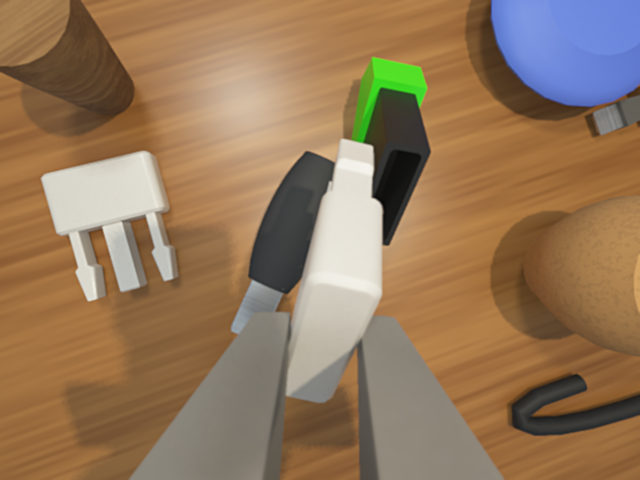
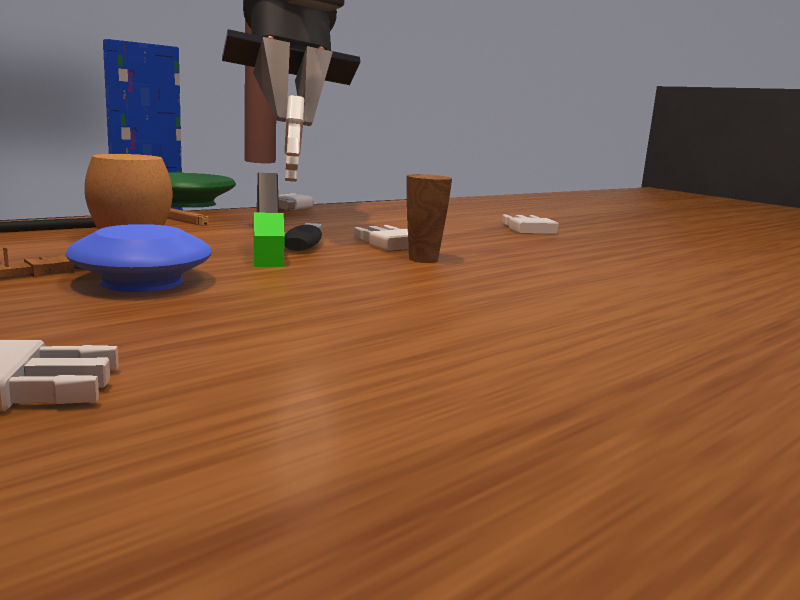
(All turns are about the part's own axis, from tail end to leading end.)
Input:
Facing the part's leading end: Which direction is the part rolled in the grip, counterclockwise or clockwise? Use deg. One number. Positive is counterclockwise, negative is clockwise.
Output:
10

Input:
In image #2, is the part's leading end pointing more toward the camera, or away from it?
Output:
Toward

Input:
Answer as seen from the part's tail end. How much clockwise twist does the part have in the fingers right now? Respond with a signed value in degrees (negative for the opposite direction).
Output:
10

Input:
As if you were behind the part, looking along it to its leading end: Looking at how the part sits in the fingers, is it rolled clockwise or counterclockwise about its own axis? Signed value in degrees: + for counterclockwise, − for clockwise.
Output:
-10

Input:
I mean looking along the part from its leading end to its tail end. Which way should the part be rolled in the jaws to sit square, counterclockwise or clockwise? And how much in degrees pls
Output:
Clockwise, 10 deg
